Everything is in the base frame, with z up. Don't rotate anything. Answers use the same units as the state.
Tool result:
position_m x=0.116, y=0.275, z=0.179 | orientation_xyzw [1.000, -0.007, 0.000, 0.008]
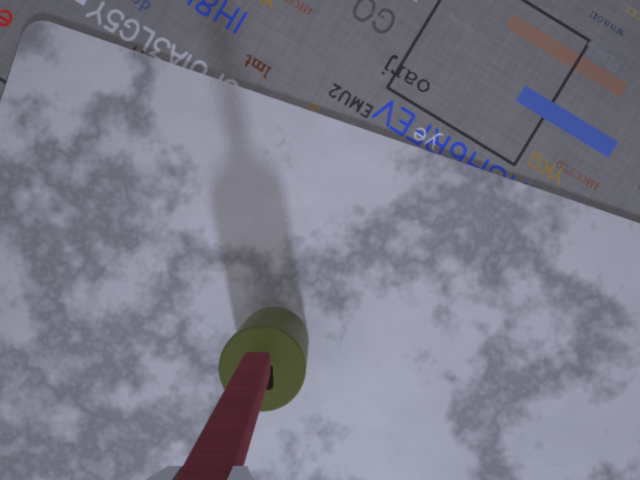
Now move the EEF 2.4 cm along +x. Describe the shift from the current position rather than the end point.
x=0.024, y=0.000, z=0.000
